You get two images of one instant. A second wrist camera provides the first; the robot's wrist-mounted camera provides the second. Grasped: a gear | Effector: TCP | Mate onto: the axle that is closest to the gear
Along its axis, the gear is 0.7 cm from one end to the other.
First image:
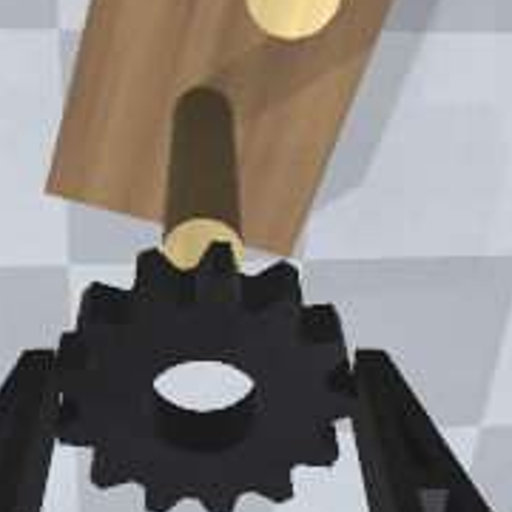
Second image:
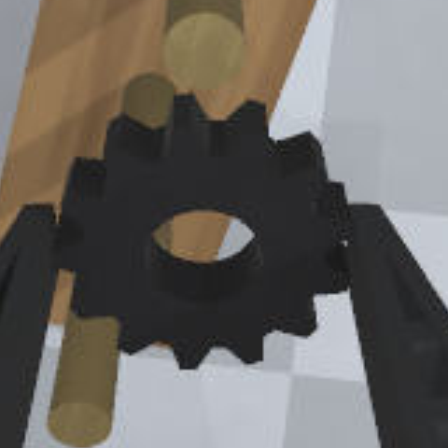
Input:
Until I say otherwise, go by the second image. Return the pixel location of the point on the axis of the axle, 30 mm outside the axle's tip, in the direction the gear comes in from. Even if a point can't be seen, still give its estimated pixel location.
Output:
(205, 163)
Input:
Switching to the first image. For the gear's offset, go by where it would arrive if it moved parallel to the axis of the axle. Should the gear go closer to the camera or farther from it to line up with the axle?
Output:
Farther
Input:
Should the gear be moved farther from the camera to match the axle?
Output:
Yes
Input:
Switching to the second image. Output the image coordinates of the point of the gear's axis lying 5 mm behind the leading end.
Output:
(203, 245)
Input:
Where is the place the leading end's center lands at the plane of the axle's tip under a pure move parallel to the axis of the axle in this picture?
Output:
(203, 81)
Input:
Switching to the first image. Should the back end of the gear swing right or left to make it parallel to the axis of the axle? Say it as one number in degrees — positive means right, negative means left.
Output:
0
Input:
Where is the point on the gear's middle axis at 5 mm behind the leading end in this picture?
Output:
(203, 394)
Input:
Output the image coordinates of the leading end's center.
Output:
(203, 367)
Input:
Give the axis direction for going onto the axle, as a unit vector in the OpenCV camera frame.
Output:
[0.00, -0.50, 0.87]
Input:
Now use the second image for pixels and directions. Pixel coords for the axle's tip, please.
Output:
(204, 51)
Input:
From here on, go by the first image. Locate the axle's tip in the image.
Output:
(202, 255)
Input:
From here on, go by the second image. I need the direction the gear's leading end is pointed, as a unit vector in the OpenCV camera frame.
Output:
[0.00, -0.49, 0.87]
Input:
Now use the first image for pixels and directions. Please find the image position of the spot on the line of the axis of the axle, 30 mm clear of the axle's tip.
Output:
(201, 377)
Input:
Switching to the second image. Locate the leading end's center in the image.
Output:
(203, 218)
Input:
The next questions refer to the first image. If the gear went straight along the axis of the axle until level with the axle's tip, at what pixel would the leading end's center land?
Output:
(203, 227)
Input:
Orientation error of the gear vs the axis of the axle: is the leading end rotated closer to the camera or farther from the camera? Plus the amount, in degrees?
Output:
0 degrees
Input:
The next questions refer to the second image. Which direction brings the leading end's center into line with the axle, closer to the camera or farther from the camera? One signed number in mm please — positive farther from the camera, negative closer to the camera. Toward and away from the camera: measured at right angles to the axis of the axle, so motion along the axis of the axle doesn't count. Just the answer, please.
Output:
-5
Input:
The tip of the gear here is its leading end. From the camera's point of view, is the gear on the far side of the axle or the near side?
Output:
The far side
